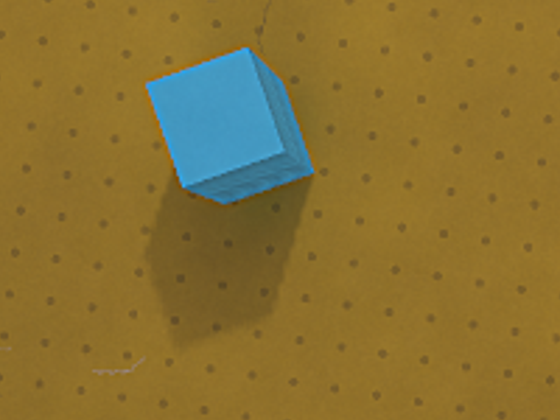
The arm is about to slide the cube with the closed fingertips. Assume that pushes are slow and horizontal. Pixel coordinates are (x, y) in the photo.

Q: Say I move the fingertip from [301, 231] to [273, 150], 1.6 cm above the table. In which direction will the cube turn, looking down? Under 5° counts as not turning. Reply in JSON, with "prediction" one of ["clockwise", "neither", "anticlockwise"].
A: {"prediction": "anticlockwise"}
